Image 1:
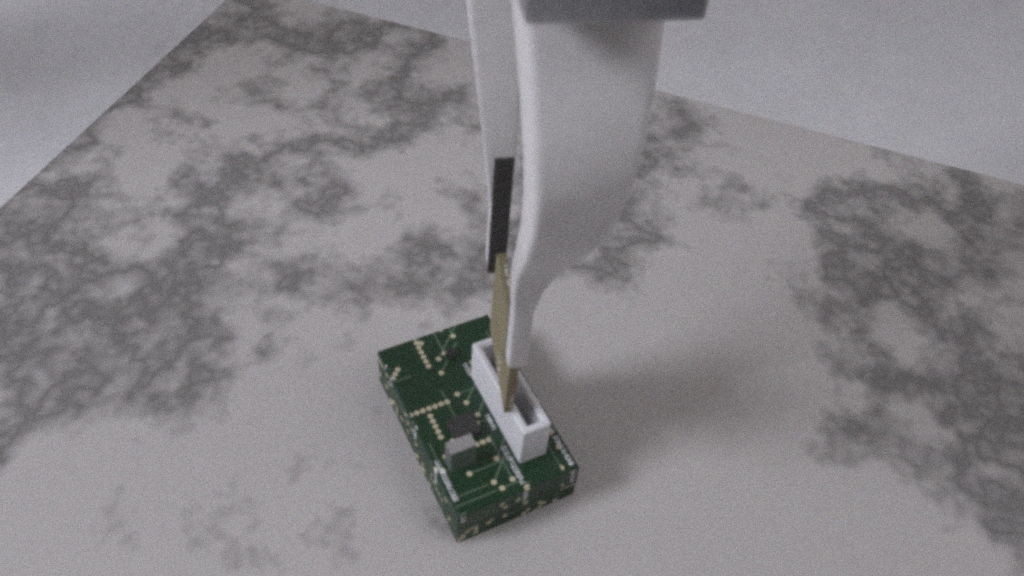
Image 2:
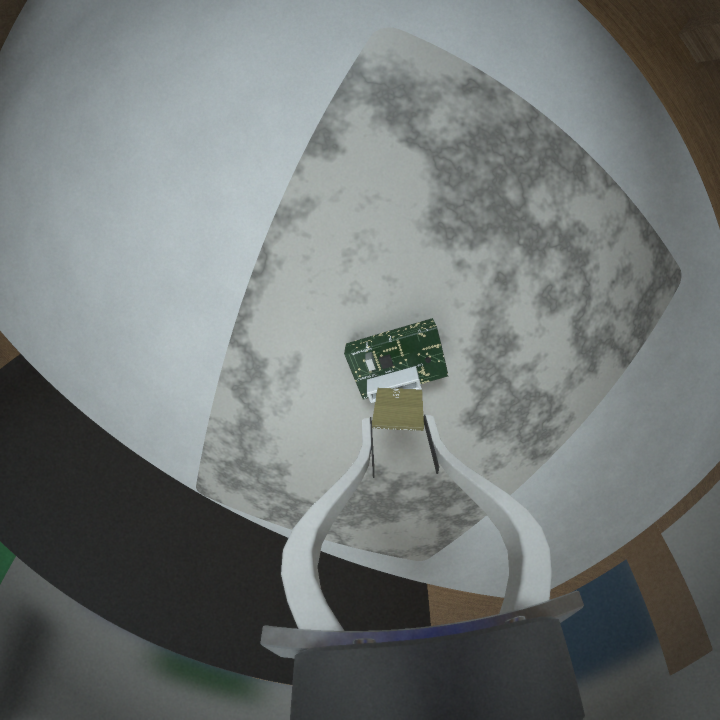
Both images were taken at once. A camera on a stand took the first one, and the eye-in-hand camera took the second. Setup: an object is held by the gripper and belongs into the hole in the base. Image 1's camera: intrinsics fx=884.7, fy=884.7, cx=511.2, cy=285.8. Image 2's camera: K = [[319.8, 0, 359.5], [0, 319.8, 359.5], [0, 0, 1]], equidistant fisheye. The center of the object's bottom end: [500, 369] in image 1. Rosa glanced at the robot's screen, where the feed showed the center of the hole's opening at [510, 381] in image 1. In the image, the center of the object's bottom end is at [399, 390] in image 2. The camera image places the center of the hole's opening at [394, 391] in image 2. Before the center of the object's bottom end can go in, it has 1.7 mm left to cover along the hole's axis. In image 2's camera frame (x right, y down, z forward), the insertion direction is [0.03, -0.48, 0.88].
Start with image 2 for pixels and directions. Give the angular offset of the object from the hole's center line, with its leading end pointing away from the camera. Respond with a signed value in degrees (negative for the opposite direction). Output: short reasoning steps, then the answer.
Leading end at [399, 390]
30 mm back along its center line: [397, 425]
If it were straight, that would be at [404, 426]
The difference has a component of 1.3 px closer to the camera
At about 1.63 px/mm, that's 1.3 / 1.63 = 0.8 mm
Its rear end leans asin(0.8 / 30) = 2° that way, so its leading end points farther from the camera
So: 2
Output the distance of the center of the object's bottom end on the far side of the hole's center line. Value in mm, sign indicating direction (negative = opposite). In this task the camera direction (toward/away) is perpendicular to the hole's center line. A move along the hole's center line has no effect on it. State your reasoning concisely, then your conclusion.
Image 2: leading end at [399, 390], hole at [394, 391]
Image 1: leading end at [500, 369], hole at [510, 381]
Let g be the gap along the axis, d the offset away from image 2's camera, and s the offset to the right in image 2
s ≈ 3.1 mm
In image 2 it looks -0.5 mm out along the axis: 0.57 g + 0.82 d - 0.01 s = -0.5
In image 1 it looks -2.8 mm across the axis (right is positive): 0.93 d - 0.37 s = -2.8
Solving: g = 1.7 mm, d = -1.8 mm
So: -1.8
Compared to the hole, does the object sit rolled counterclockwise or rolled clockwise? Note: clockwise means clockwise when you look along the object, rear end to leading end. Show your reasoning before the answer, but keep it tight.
Across its leading end, its midline runs from [377, 389] to [421, 390]
Matched to the hole, that would run from [378, 394] to [421, 385]
So it's rolled about 17° clockwise
So: Clockwise
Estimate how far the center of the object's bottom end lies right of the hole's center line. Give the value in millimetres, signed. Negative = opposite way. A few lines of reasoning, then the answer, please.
Leading end at [399, 390], hole at [394, 391]
Gap along the axis ≈ 1.7 mm
Pushed straight in, it lands at [399, 388]
Its miss has a component of 5.6 px right
Scale that way ≈ 1.83 px/mm
Offset = 5.6 / 1.83 = 3.1 mm
So: 3.1
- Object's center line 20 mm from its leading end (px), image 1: [505, 326]
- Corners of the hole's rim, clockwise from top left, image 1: [482, 346], [495, 341], [540, 419], [527, 424]
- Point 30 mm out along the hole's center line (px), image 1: [519, 304]
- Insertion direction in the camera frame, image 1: [-0.07, 0.66, 0.75]
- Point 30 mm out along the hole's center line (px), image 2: [397, 427]
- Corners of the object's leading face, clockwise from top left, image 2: [377, 387], [422, 389], [421, 392], [377, 390]
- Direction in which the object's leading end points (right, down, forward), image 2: [0.13, -0.47, 0.87]
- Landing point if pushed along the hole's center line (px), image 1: [500, 373]
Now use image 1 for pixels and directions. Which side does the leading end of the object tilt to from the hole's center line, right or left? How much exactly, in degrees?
1° left
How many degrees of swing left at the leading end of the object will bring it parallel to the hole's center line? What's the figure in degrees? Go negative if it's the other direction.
-1
